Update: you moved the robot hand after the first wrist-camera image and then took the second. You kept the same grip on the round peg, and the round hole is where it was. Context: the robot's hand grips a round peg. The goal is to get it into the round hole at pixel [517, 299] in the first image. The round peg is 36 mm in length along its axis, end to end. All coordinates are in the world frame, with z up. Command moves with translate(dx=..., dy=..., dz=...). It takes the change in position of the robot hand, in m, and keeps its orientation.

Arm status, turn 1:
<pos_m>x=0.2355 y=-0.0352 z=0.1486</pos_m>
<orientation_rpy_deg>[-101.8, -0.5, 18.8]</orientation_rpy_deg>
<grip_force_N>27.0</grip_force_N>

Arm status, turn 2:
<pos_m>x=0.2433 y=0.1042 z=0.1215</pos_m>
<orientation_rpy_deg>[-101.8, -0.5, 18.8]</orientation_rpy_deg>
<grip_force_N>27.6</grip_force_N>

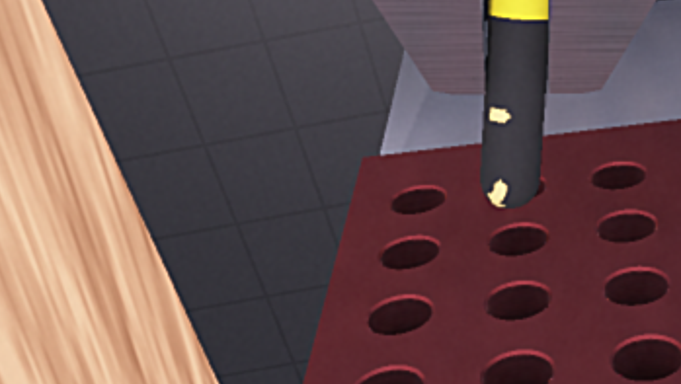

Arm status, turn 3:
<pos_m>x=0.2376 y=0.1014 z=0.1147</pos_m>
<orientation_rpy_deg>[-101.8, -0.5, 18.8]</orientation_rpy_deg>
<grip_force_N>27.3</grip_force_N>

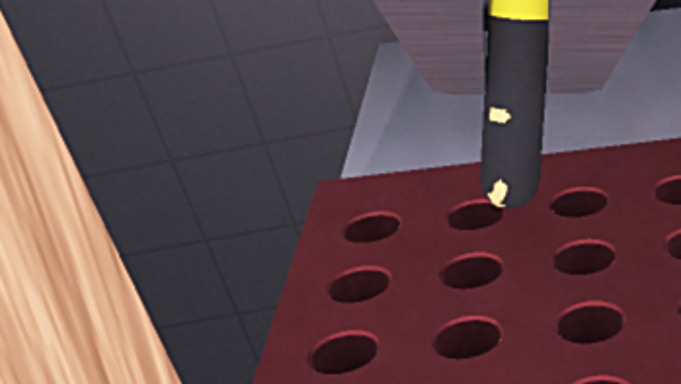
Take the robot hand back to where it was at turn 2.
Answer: translate(dx=0.0057, dy=0.0028, dz=0.0068)
